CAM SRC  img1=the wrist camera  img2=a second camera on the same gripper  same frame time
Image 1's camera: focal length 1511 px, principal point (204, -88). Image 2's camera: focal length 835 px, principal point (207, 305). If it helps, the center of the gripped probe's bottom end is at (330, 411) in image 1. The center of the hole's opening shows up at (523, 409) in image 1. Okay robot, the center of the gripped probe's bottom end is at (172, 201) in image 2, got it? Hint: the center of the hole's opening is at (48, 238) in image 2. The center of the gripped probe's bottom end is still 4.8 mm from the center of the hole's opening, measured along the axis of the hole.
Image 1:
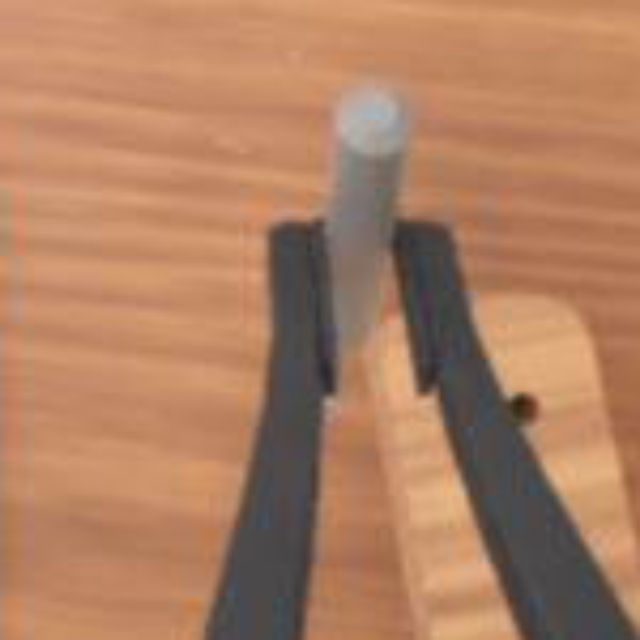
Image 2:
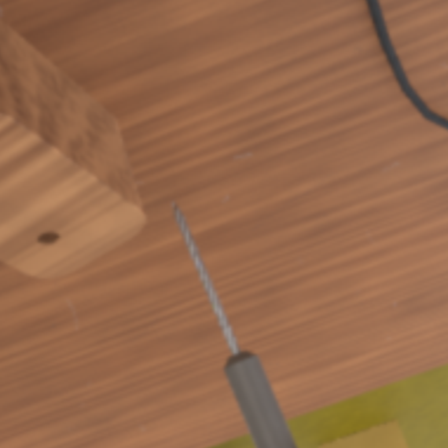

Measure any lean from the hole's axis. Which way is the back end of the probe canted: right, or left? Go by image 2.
It's canted right.

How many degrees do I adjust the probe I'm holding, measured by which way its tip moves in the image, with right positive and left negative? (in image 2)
7°

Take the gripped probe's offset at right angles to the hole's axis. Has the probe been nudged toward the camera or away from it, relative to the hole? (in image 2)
Toward it

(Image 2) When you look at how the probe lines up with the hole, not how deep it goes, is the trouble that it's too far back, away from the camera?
No

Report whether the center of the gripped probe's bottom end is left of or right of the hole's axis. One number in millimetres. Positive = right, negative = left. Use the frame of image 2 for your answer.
29.1

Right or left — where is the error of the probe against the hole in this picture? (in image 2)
Right

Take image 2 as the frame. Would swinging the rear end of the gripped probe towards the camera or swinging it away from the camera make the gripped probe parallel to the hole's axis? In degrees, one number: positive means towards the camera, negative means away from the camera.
20

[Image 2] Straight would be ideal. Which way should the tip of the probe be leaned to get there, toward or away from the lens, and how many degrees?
Away from the lens, 20°

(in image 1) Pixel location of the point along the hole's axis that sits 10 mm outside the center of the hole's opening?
(536, 414)

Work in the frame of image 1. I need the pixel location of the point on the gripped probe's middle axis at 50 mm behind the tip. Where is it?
(349, 288)

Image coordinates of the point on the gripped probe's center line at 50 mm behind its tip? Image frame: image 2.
(261, 412)

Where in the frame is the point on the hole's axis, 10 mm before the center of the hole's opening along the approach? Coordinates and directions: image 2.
(56, 275)

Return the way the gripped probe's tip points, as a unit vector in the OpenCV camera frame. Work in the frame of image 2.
[-0.39, -0.92, 0.10]

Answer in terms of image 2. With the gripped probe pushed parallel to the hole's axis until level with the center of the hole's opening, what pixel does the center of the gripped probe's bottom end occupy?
(167, 184)

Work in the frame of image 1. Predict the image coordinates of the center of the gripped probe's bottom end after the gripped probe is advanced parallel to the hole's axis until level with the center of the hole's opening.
(328, 408)
